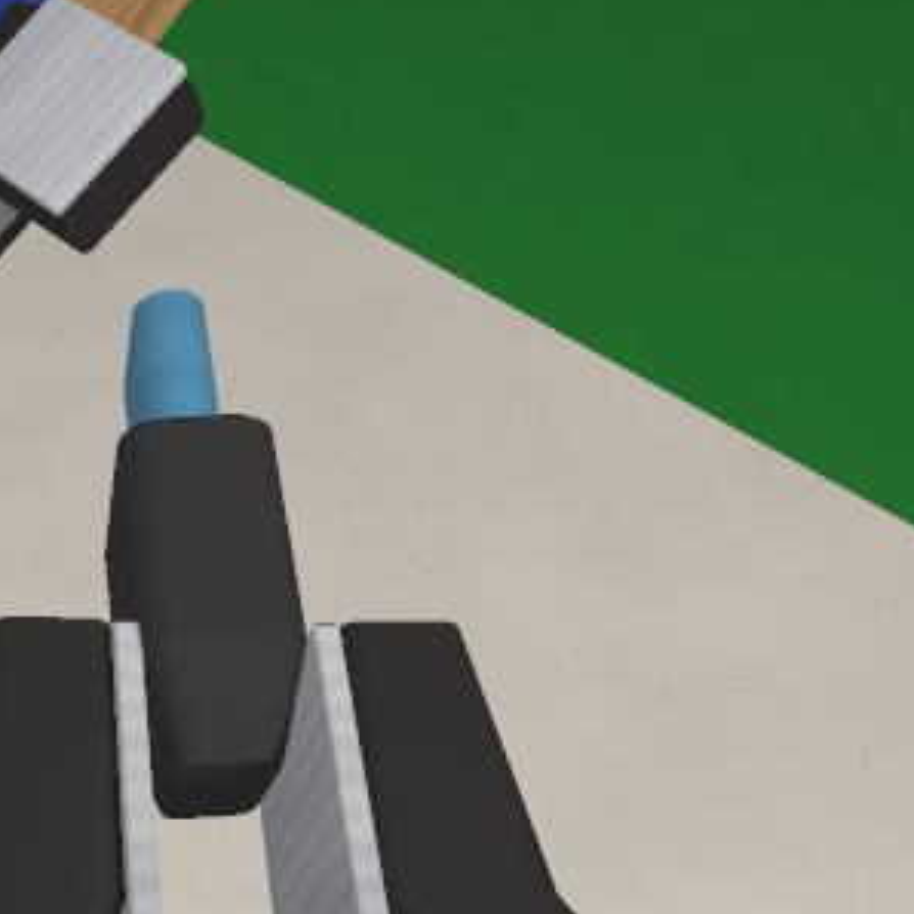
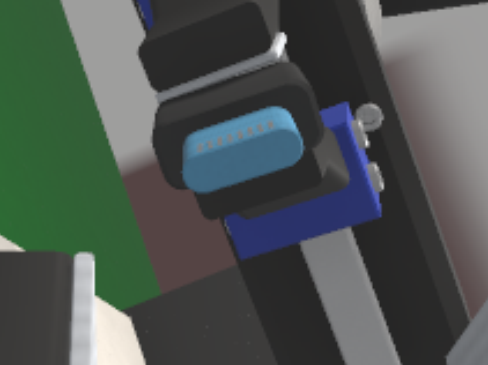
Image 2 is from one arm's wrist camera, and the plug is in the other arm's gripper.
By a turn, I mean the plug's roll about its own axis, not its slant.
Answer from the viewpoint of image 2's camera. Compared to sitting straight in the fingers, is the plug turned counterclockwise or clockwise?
clockwise
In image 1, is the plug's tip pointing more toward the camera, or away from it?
away
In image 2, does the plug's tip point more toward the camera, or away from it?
toward
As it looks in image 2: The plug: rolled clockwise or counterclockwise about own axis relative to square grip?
clockwise
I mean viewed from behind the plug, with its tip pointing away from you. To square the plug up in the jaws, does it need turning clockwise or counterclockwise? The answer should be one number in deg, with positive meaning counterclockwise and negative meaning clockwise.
-3
